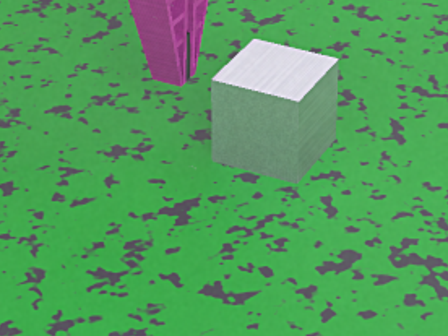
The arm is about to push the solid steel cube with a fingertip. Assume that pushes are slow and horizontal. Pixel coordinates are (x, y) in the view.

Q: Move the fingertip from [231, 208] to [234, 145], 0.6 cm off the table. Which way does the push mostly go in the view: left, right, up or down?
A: up

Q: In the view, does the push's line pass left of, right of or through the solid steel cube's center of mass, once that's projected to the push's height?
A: Left of it

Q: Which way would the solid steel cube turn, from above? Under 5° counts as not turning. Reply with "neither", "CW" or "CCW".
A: CW
